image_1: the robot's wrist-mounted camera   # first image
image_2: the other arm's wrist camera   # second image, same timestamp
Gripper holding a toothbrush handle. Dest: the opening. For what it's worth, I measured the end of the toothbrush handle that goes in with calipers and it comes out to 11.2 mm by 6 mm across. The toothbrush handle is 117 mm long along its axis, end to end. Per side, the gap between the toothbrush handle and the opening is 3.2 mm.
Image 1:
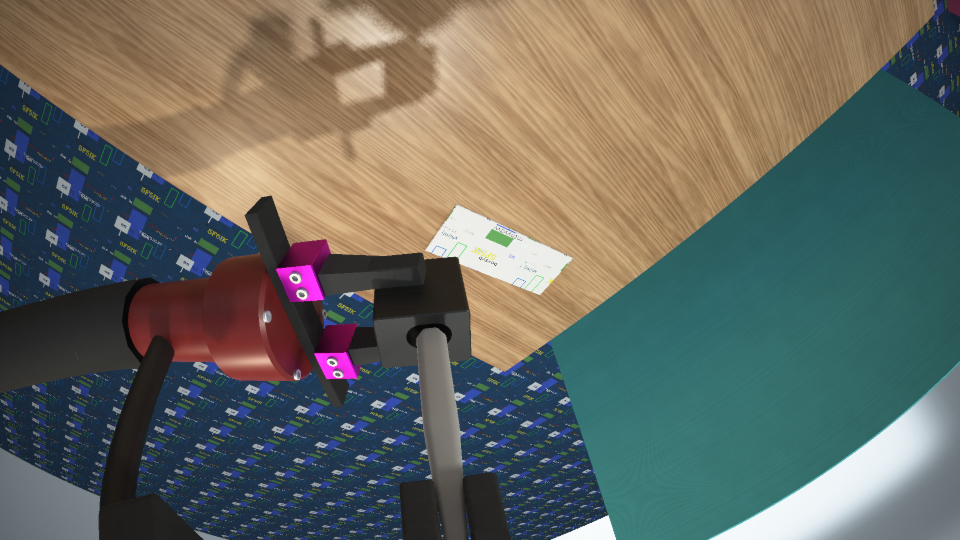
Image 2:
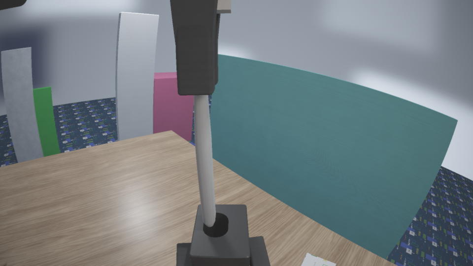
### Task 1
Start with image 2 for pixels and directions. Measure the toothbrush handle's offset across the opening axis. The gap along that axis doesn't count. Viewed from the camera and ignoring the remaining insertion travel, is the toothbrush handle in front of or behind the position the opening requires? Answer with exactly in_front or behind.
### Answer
behind

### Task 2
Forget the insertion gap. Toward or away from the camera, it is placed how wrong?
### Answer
Too far away from the camera
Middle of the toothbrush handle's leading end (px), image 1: (430, 331)
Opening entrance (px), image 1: (429, 336)
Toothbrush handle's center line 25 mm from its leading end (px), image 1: (435, 380)
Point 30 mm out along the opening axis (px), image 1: (435, 395)
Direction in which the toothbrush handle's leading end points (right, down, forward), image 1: [-0.16, -0.55, 0.82]
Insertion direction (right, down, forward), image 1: [-0.16, -0.55, 0.82]
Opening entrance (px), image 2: (215, 224)
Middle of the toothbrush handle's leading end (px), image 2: (209, 222)
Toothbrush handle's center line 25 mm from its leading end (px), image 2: (206, 182)
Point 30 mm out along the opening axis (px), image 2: (212, 175)
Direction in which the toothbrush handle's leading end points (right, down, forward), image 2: [0.00, 0.93, 0.37]
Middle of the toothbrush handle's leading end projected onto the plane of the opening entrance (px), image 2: (210, 223)
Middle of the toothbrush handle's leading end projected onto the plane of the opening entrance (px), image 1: (430, 330)
